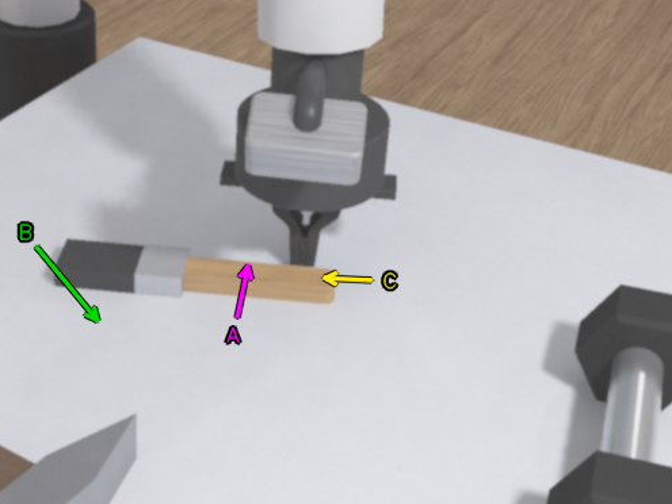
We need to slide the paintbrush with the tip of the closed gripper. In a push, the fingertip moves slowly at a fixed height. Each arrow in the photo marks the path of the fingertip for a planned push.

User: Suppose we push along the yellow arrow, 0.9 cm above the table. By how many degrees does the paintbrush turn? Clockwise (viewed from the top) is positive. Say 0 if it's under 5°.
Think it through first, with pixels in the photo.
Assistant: The push goes from [370, 280] to [324, 278].
In the photo, it goes mostly left.
The center of mass is at [182, 273].
The push's line passes through the center of mass.
Pushing left, through the center of mass, slides it with almost no turn.
Answer: 0
